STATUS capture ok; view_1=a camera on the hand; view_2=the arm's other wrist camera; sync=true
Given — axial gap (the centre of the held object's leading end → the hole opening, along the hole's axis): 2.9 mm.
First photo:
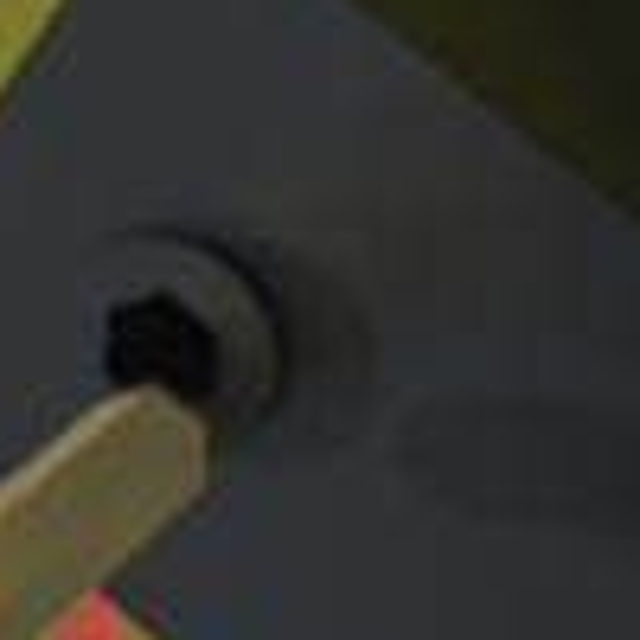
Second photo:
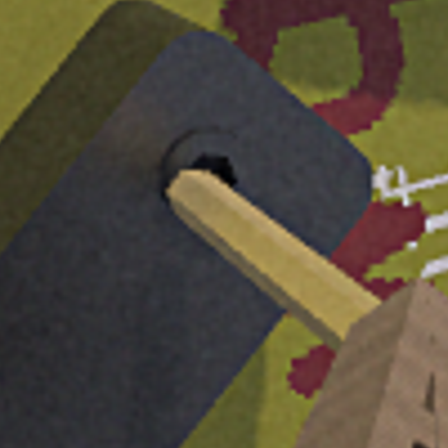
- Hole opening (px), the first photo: (161, 353)
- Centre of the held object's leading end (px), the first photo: (153, 444)
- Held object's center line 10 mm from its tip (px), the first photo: (55, 529)
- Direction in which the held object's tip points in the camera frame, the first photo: [0.51, -0.20, 0.83]
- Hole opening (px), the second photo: (210, 178)
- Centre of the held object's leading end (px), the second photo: (191, 192)
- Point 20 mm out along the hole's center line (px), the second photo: (278, 229)
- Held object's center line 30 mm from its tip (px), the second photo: (297, 278)
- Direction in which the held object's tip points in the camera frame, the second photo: [-0.40, -0.06, 0.91]
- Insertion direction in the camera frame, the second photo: [-0.40, -0.06, 0.91]
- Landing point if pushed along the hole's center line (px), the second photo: (183, 185)
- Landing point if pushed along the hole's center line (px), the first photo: (180, 421)

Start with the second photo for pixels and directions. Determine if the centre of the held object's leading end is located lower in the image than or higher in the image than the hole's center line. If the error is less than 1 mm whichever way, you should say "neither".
neither

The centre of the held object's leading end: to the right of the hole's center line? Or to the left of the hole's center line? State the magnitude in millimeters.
Left, 2.7 mm

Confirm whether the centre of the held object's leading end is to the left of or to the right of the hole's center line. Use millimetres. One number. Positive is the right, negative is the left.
-2.7

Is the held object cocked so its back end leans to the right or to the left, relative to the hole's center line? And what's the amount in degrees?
Left, 0.3°

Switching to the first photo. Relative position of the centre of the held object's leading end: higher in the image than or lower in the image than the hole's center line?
Lower

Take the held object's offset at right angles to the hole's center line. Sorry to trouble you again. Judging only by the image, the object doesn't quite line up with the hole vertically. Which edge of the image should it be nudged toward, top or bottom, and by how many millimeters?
Top, 2.6 mm
